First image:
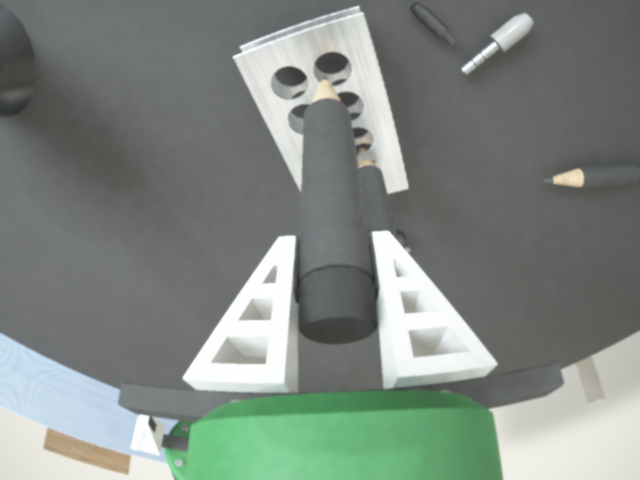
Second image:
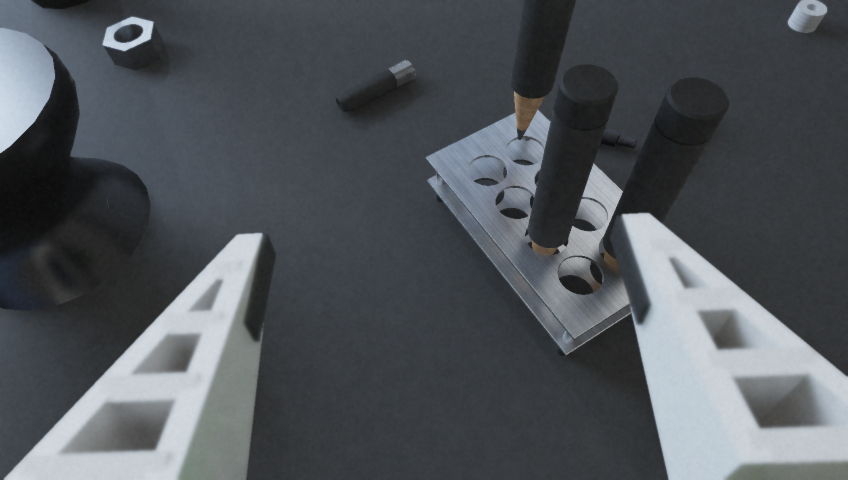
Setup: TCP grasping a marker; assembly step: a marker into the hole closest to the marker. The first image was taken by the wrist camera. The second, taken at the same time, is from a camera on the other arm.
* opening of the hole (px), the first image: (332, 69)
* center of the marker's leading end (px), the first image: (324, 76)
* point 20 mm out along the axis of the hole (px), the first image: (334, 83)
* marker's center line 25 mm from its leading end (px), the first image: (326, 101)
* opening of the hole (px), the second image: (525, 150)
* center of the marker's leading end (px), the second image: (519, 138)
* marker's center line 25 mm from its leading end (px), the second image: (527, 104)
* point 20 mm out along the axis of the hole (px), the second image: (530, 123)
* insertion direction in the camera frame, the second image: [0.05, 0.54, 0.84]
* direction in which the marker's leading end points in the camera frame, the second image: [0.02, 0.48, 0.88]
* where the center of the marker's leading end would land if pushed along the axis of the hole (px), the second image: (517, 152)
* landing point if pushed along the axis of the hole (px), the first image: (324, 69)
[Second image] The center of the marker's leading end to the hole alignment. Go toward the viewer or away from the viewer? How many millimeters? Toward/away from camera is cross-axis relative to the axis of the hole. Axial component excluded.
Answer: 2.0 mm away
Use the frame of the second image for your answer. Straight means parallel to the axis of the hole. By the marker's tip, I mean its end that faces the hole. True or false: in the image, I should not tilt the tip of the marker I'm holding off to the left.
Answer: True
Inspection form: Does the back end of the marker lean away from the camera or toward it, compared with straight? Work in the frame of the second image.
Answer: The back end leans 4° toward the camera.
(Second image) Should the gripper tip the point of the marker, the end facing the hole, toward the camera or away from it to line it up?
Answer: Toward the camera
